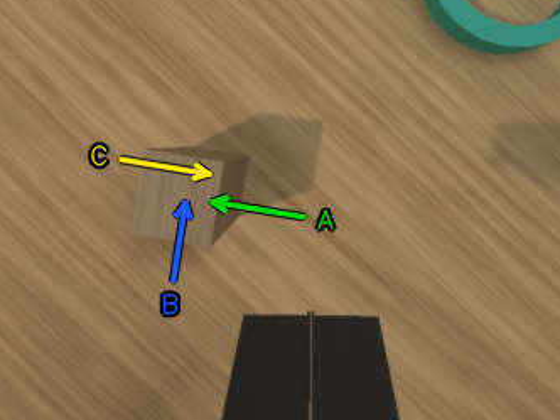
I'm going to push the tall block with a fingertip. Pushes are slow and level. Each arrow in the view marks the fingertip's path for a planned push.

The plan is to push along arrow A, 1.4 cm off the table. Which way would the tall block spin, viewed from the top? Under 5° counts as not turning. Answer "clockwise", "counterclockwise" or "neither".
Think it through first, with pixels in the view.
The push goes from [303, 216] to [212, 201].
In the view, it goes mostly left.
The center of mass is at [199, 188]. Projected to the push's height, it's at [211, 183].
The push's line passes below the center of mass.
Pushing left, below the center of mass, turns it clockwise.
Answer: clockwise
